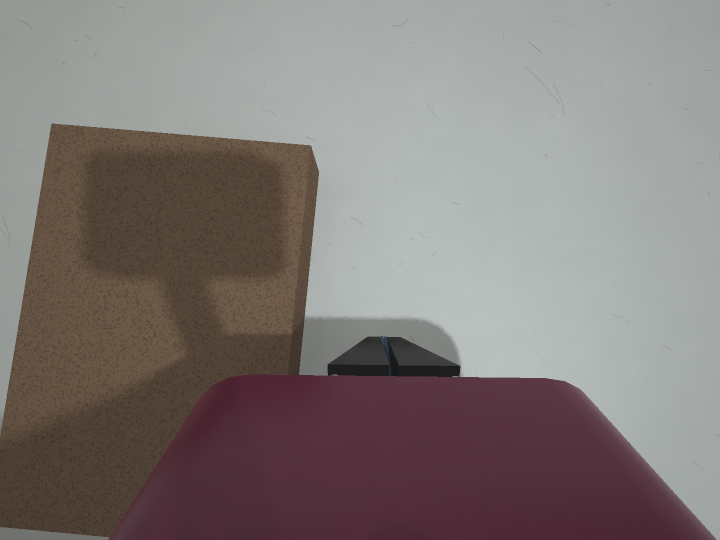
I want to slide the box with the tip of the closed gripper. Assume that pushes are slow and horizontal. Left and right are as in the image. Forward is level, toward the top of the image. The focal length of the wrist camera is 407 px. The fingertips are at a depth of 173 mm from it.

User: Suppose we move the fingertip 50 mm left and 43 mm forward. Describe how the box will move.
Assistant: It slides, and turns counterclockwise by about 15° (seen from above).
